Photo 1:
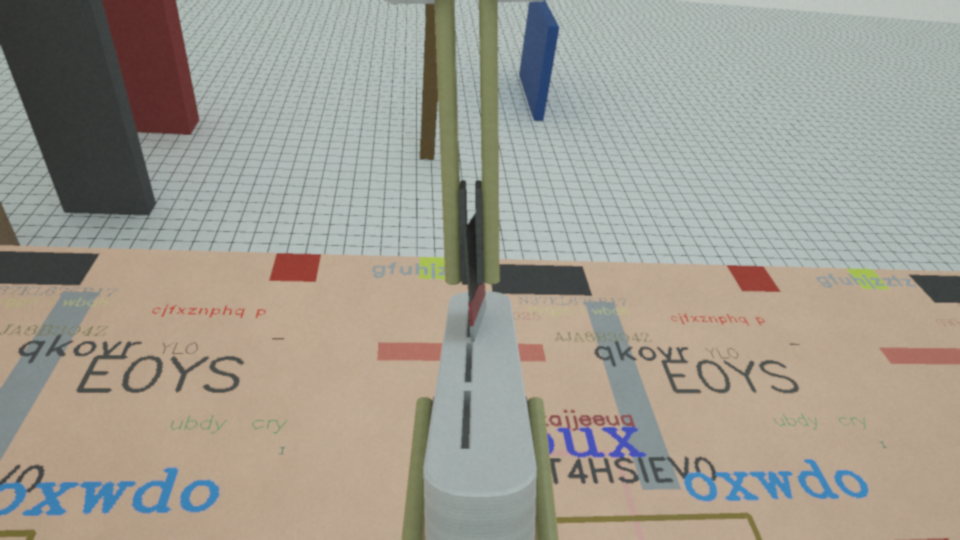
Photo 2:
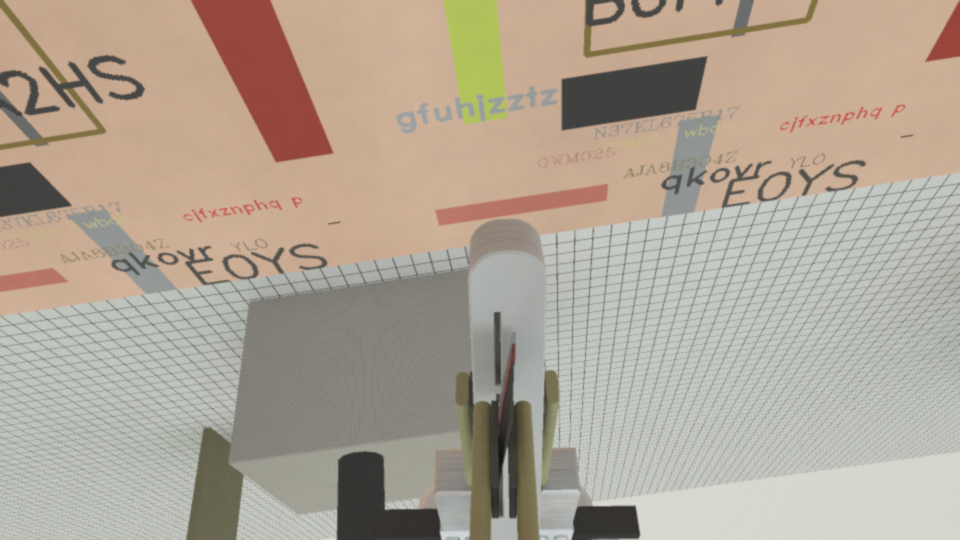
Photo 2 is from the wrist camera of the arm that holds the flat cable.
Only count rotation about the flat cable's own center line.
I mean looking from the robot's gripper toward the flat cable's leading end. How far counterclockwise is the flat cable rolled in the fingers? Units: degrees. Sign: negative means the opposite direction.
-8.3

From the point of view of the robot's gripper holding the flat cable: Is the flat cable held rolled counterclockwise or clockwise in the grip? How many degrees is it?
8.3° clockwise

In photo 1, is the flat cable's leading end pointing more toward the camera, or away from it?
away

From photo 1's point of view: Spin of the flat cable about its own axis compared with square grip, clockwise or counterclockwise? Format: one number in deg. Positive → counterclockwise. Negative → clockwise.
-8.3
